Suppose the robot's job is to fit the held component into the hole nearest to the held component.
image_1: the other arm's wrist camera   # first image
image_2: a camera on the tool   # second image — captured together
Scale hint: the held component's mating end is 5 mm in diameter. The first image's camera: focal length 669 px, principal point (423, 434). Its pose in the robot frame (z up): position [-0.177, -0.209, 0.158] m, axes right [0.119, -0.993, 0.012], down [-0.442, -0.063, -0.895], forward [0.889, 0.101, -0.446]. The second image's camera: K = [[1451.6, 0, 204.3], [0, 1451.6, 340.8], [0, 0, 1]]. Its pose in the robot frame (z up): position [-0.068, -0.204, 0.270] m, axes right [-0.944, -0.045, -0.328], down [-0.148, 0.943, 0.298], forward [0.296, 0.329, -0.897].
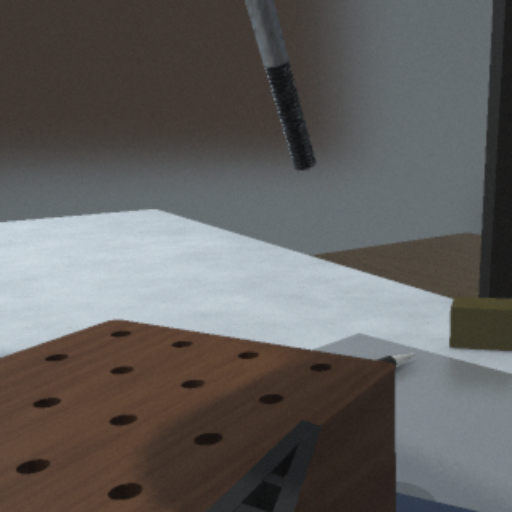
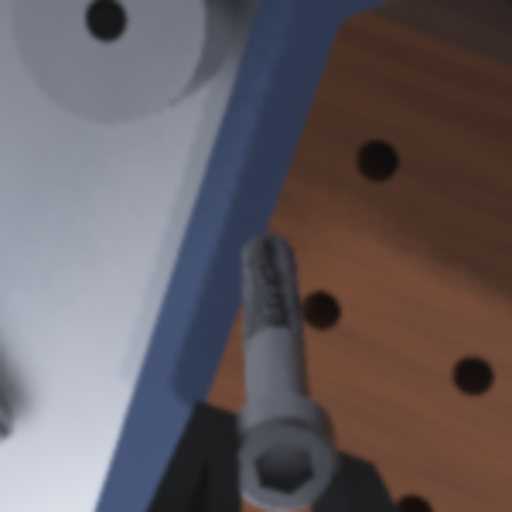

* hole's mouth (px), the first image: (320, 367)
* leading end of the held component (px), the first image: (305, 166)
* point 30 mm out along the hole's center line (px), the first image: (312, 236)
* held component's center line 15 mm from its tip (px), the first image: (283, 89)
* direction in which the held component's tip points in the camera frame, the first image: [0.15, 0.71, 0.69]
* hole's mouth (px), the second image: (377, 161)
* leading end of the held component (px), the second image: (268, 257)
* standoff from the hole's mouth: 44.1 mm
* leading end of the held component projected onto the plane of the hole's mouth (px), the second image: (374, 166)
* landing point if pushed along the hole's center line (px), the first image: (318, 367)
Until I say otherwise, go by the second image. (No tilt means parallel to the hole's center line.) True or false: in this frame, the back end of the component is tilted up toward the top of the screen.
False
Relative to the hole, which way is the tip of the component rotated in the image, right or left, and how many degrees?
Left, 18 degrees
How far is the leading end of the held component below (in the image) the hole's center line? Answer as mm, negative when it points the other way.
0.7
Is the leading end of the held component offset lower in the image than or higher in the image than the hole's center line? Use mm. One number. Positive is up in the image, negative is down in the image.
-0.7
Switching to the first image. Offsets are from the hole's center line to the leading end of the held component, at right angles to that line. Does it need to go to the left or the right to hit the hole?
right
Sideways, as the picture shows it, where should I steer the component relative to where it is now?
Further right
